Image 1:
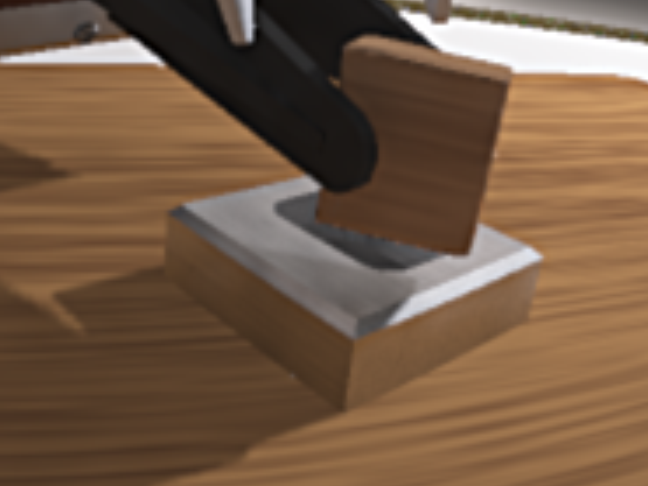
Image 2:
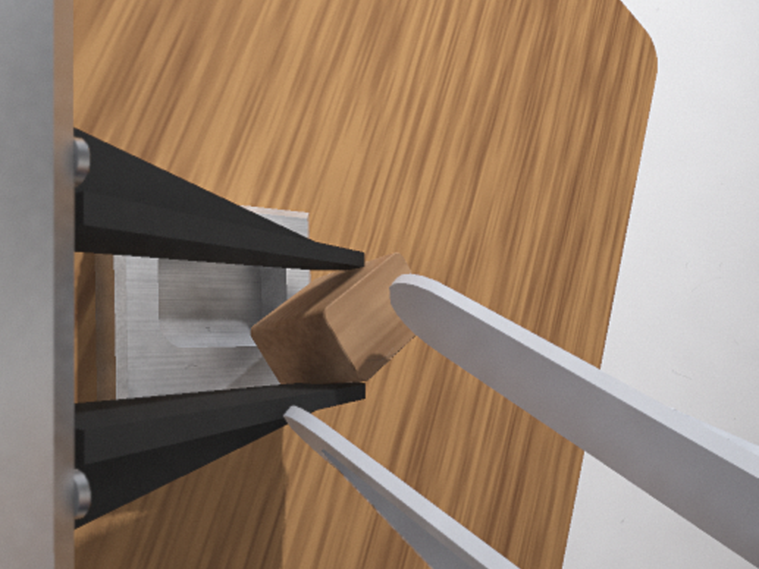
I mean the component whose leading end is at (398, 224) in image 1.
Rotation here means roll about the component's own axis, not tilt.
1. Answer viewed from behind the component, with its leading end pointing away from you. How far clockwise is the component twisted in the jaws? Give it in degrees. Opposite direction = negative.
-32

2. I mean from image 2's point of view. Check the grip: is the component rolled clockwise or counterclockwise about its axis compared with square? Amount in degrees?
32° counterclockwise
